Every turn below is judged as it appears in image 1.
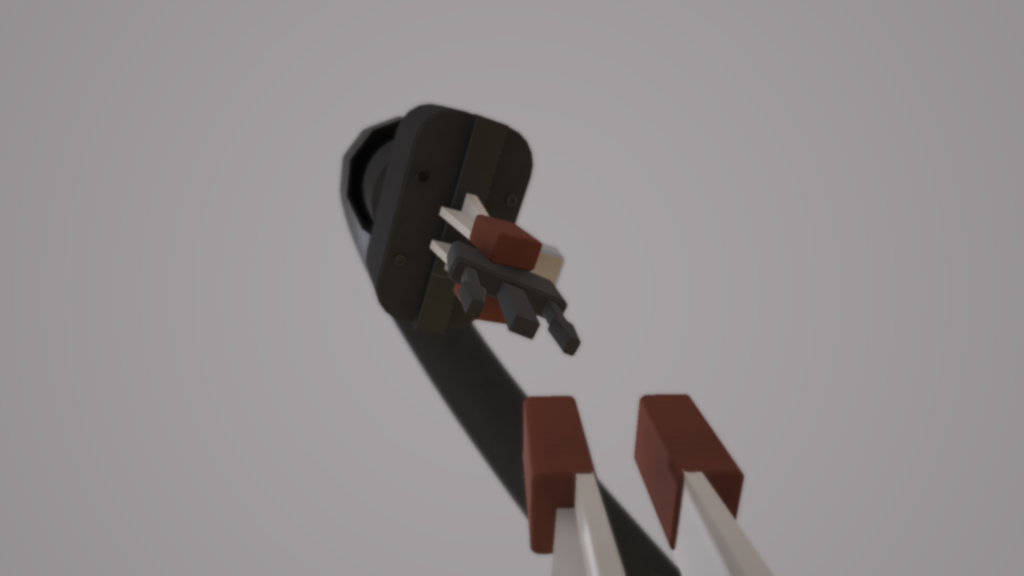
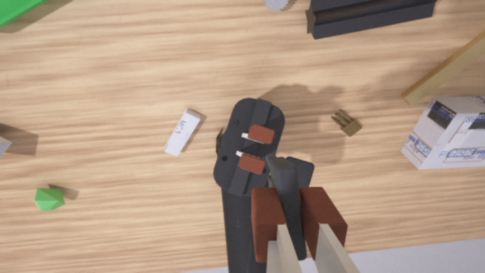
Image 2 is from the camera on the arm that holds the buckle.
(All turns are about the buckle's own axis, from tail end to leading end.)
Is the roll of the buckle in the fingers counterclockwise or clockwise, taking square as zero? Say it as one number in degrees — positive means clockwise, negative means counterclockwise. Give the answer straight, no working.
7.4
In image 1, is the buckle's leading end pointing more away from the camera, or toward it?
toward
